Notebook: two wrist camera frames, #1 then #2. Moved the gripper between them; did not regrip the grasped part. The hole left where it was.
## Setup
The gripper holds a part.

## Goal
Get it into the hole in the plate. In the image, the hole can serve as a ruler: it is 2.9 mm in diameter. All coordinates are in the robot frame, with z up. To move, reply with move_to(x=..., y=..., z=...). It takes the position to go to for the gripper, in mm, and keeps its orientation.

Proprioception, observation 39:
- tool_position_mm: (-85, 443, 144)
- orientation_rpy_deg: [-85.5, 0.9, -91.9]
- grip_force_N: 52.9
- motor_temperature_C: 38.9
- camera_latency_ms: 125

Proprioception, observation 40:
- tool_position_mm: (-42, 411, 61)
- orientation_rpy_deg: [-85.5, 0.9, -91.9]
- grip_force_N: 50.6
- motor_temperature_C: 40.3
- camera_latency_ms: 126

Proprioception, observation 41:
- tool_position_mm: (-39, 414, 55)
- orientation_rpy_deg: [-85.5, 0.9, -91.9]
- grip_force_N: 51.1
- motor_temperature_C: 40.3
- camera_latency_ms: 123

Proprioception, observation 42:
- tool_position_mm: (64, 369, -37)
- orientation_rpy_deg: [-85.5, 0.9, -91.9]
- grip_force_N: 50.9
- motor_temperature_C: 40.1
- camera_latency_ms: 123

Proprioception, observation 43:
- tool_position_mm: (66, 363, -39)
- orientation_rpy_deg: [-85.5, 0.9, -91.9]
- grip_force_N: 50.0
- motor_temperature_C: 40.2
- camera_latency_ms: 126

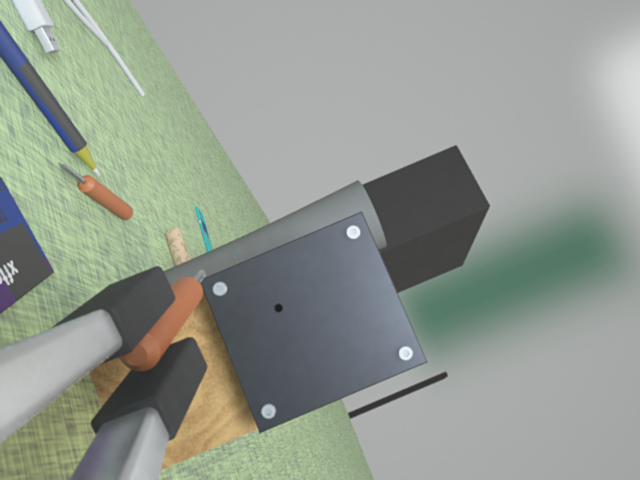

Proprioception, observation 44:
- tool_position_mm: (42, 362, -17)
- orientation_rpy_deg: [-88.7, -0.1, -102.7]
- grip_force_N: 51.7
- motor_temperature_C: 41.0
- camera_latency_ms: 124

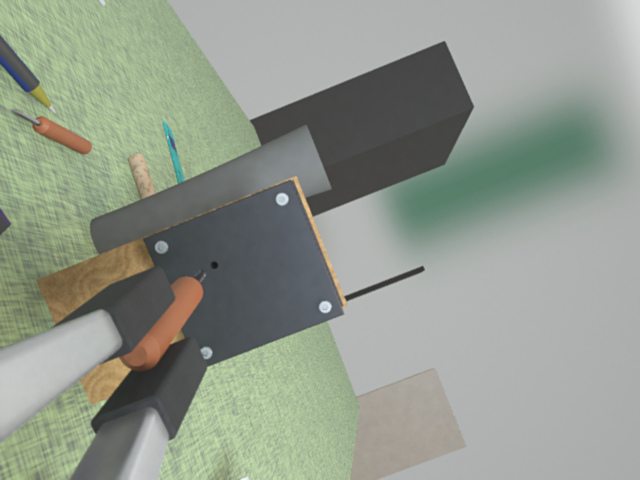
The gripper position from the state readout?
(42, 362, -17)
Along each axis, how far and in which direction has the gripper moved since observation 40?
(84, -49, -78)
